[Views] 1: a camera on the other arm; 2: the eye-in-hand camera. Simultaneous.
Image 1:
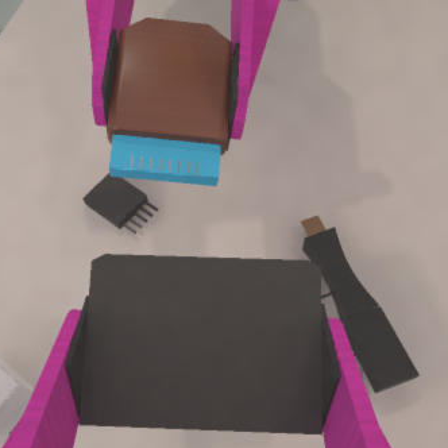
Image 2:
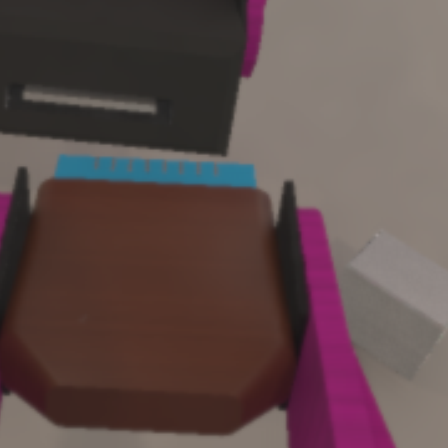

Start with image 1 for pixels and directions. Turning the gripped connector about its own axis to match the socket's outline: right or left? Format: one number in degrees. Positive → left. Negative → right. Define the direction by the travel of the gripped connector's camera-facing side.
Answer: 4
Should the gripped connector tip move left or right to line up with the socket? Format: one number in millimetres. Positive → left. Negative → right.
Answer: -11
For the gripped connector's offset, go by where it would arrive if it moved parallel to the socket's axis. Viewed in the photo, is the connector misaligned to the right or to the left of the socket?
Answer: Left
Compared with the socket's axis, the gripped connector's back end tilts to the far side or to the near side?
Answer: far side
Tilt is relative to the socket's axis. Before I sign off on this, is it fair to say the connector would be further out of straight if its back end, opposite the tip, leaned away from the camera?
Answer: Yes
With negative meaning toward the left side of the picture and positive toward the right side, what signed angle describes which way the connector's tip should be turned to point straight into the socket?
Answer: +2°
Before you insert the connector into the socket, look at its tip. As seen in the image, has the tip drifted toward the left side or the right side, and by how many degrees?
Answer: The left side, 2 degrees
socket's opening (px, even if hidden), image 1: (202, 269)
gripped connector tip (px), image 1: (164, 177)
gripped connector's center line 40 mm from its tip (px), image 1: (175, 50)
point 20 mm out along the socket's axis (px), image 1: (205, 196)
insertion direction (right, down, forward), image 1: [-0.04, 0.98, -0.17]
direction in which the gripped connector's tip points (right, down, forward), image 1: [-0.07, 0.97, -0.24]
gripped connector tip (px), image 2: (155, 171)
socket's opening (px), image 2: (89, 104)
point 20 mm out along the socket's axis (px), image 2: (82, 156)
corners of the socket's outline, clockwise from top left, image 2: (5, 82), (174, 100), (171, 125), (4, 108)
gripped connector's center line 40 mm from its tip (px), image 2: (146, 361)
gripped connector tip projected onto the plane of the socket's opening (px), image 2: (154, 106)
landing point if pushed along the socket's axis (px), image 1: (159, 267)
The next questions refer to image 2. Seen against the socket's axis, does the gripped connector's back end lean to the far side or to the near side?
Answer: far side
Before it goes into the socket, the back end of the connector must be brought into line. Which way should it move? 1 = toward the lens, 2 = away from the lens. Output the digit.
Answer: 1
